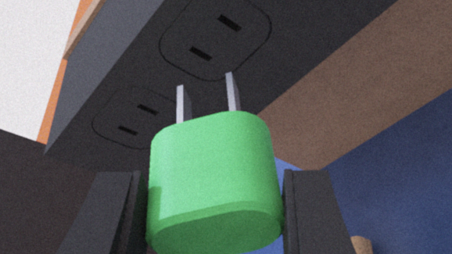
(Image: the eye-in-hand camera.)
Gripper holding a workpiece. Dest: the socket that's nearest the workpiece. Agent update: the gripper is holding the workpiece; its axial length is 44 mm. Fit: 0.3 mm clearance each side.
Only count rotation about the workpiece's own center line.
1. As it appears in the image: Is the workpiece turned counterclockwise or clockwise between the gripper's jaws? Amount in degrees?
counterclockwise, 14 degrees
